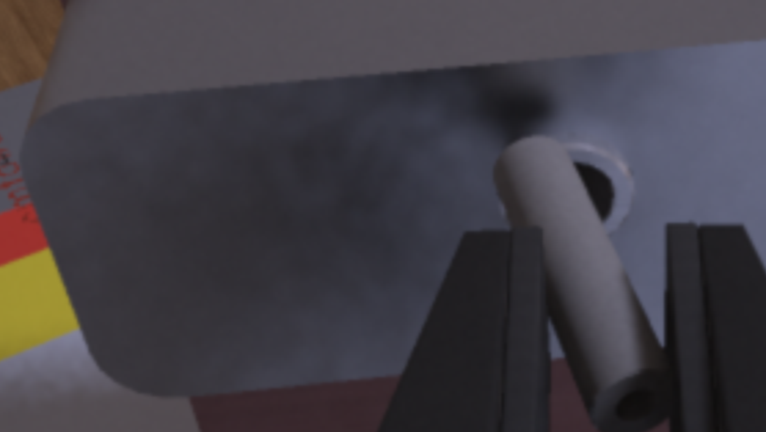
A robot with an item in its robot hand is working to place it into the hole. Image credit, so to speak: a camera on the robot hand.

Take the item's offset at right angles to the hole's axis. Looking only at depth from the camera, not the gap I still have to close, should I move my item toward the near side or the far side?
Toward the far side.
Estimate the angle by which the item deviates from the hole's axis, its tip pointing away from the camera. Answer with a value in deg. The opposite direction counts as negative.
-1
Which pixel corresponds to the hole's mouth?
[567, 200]
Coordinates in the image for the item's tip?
[531, 169]
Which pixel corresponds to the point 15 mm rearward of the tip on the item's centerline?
[580, 279]
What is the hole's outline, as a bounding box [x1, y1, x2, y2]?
[521, 163, 613, 236]
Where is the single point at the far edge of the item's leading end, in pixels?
[536, 199]
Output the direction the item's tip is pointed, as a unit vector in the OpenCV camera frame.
[-0.30, -0.63, 0.71]
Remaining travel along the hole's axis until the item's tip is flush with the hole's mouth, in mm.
2.2 mm
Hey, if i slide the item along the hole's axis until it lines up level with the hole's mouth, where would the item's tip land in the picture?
[529, 154]
